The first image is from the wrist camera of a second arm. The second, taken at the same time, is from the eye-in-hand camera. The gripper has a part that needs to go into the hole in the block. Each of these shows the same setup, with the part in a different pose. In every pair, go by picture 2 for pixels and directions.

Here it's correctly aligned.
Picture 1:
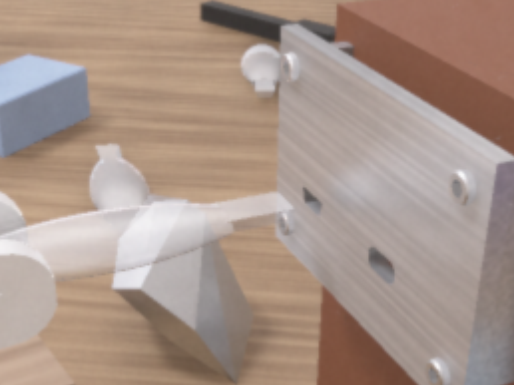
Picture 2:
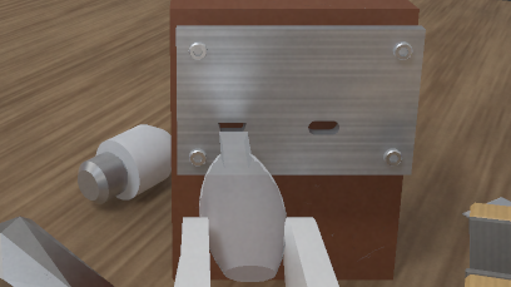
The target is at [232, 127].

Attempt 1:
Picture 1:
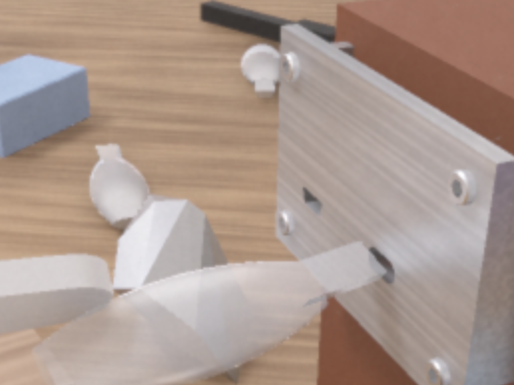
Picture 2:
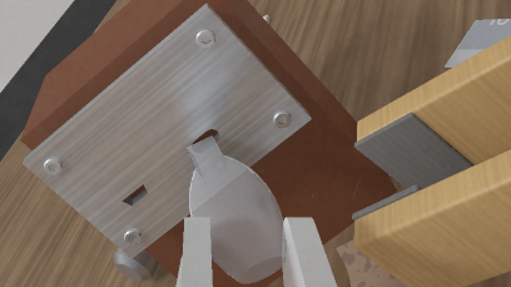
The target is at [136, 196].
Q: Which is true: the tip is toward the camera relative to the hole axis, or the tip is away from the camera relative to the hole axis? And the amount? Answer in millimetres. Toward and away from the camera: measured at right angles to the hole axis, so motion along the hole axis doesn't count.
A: 15.0 mm toward
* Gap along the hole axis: 1.0 mm

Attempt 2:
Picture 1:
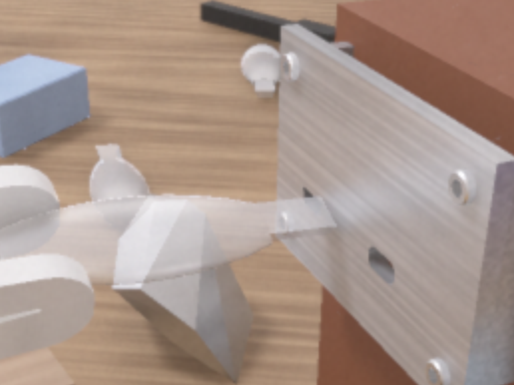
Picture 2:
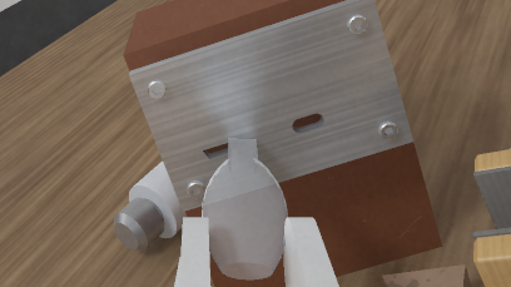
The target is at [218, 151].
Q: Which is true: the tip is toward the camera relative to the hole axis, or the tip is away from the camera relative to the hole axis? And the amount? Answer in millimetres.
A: 1.7 mm toward
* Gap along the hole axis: 0.4 mm

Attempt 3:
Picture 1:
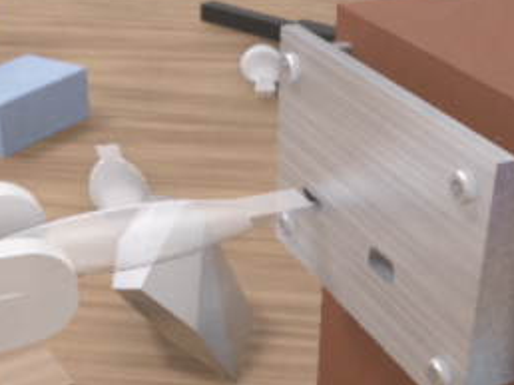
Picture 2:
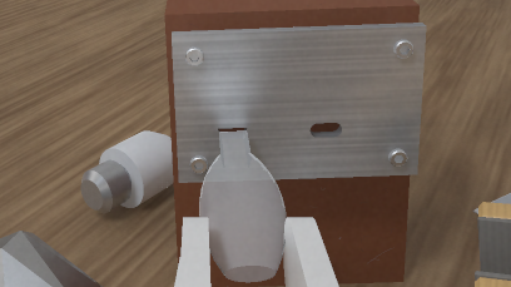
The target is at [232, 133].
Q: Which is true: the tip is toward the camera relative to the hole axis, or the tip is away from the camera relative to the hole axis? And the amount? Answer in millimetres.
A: 0.0 mm
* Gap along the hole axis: 1.6 mm

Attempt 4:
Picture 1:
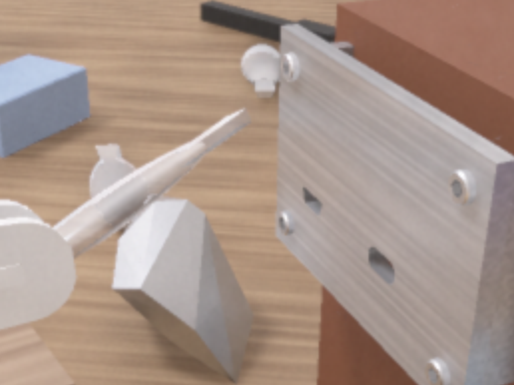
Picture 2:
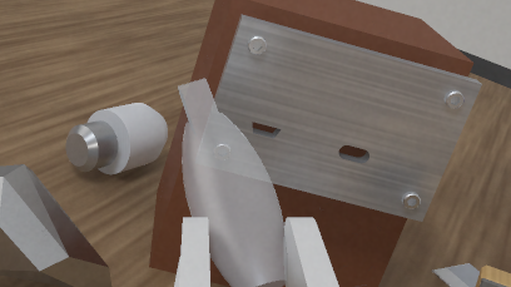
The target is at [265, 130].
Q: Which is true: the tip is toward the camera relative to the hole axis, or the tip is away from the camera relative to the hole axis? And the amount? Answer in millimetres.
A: 16.2 mm toward
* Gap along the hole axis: 4.3 mm
